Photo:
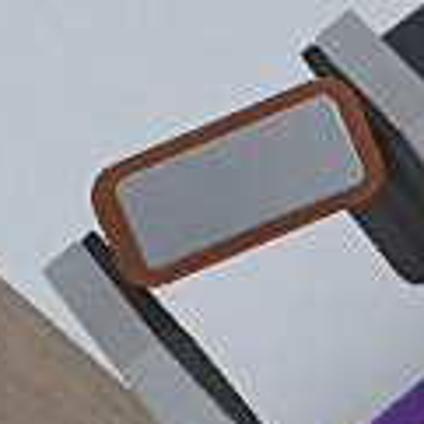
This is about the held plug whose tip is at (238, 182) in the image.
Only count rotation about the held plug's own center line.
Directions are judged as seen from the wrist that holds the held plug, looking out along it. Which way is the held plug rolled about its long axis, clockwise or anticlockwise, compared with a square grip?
Anticlockwise
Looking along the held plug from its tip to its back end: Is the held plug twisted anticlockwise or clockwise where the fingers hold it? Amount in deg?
Clockwise, 17 degrees
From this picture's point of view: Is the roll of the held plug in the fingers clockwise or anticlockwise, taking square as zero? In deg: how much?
Clockwise, 17 degrees
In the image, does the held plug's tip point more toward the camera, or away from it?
Toward
